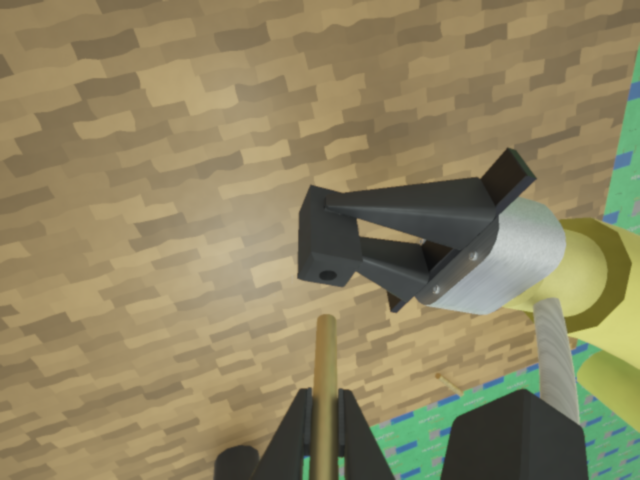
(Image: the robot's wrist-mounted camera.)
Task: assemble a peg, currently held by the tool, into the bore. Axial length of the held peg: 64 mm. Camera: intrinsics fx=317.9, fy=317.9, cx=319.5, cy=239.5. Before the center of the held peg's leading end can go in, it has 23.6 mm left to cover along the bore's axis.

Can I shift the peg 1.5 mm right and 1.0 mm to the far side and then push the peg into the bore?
No. Swing the peg's back end 3° right and 17° to the far side, pivoting on its leading end. Then make that move, and guide it straight in.
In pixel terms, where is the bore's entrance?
(327, 275)
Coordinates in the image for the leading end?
(326, 320)
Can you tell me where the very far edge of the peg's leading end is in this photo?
(326, 327)
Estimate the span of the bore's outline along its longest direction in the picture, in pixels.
18
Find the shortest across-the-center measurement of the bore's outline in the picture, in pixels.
10
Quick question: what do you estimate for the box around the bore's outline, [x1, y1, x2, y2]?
[318, 270, 336, 280]
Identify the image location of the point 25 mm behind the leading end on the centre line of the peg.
(325, 373)
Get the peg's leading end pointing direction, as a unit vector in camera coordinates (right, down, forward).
[0.03, -0.54, 0.84]
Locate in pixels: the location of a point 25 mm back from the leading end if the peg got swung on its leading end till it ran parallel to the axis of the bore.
(329, 383)
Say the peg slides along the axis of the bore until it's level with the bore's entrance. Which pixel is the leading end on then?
(324, 274)
